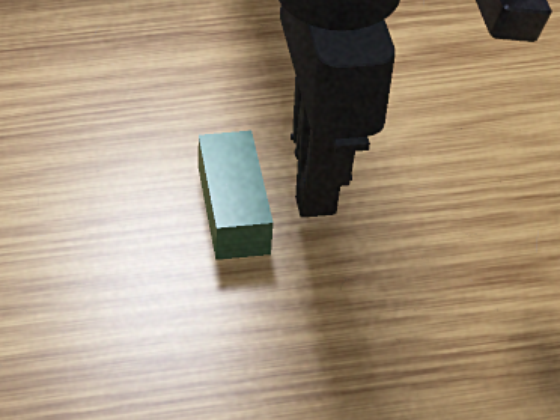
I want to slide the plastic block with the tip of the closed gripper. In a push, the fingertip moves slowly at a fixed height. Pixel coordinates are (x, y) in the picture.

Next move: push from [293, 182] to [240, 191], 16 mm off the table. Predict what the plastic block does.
It slides along with almost no turn.
